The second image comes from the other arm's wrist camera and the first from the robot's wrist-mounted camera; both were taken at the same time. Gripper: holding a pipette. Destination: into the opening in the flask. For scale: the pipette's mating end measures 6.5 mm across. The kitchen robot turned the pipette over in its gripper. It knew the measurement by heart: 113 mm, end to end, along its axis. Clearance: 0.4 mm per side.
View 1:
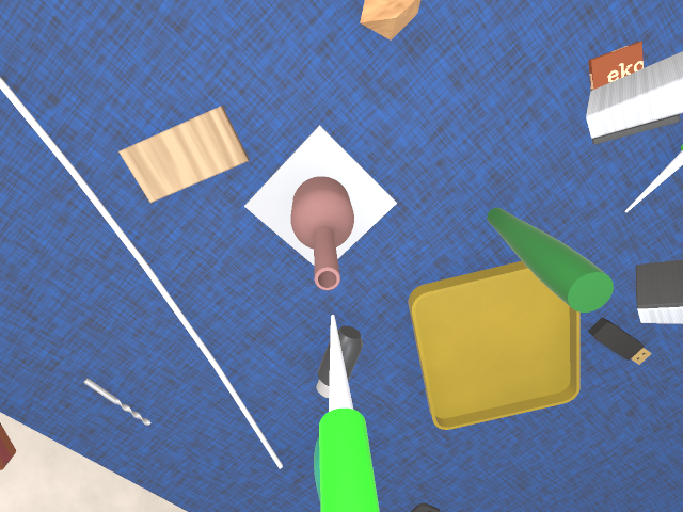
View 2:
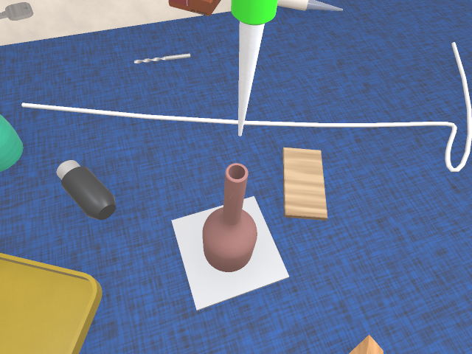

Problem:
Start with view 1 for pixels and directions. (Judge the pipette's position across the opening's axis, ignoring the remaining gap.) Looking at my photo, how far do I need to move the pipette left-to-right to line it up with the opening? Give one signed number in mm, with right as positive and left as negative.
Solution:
-1 mm
